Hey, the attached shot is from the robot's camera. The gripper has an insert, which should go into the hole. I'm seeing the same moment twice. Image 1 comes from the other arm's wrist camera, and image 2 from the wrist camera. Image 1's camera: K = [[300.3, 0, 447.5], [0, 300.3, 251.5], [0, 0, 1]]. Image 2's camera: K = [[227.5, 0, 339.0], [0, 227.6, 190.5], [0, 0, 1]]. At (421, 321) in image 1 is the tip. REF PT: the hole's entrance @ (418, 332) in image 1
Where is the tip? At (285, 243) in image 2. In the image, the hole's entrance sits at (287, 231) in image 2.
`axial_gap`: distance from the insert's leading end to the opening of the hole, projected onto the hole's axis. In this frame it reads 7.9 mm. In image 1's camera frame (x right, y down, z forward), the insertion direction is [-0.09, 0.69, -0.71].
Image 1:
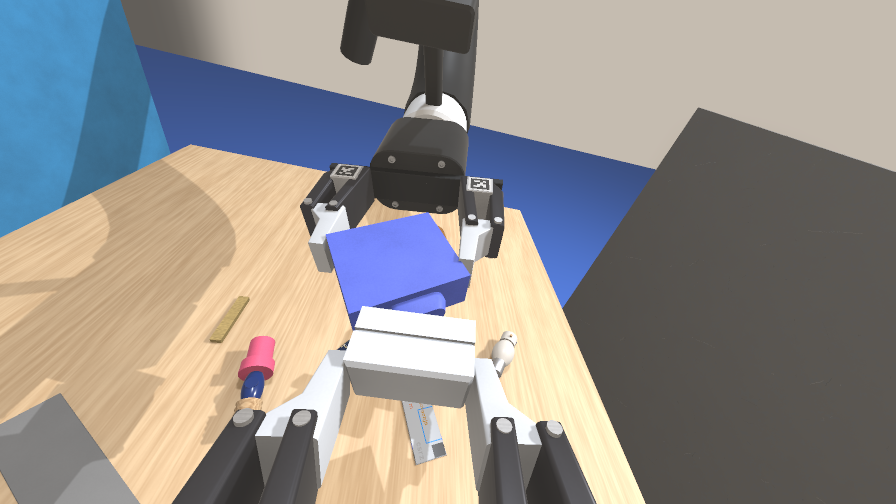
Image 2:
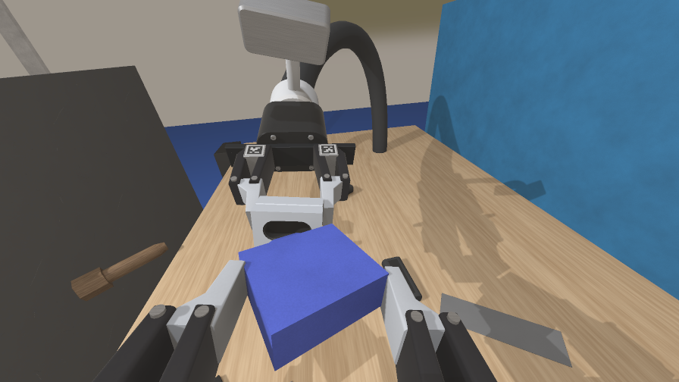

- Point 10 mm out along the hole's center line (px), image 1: (421, 312)
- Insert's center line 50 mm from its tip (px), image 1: (387, 248)
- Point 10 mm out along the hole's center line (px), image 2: (284, 240)
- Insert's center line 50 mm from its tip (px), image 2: (325, 299)
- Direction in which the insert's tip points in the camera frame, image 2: [-0.56, -0.36, 0.75]
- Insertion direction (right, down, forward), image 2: [-0.05, -0.41, 0.91]
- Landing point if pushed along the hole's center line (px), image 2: (287, 235)
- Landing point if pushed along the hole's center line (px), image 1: (418, 336)
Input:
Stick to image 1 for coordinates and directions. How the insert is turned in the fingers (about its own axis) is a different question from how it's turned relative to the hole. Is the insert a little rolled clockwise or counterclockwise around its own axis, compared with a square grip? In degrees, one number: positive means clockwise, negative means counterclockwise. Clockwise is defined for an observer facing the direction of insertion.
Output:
-3
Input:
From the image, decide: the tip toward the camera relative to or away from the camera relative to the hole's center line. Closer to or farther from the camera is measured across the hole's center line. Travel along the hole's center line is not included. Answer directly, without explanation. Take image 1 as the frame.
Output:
Away
